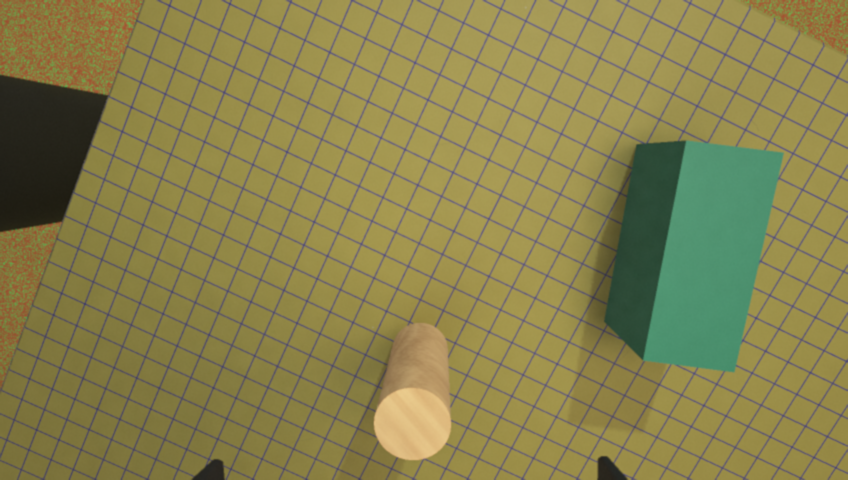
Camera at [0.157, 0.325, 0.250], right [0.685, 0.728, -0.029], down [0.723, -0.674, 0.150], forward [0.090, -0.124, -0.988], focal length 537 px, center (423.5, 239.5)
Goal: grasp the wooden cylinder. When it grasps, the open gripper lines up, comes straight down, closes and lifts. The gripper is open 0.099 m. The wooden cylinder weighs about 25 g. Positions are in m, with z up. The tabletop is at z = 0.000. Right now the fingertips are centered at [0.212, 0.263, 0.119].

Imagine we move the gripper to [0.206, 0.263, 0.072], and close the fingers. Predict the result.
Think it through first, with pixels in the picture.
Open fingertips: [266, 385] and [549, 381]
Their height above the table: 0.072 m
Way in: clear.
The fingers overlap it by 0.003 m from their tips.
They only catch its edge, so the first finger pushes it aside.
Answer: A finger catches its edge, and pushes it aside.

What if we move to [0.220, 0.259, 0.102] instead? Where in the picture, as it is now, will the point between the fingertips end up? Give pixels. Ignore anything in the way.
[420, 466]

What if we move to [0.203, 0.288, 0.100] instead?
[453, 359]
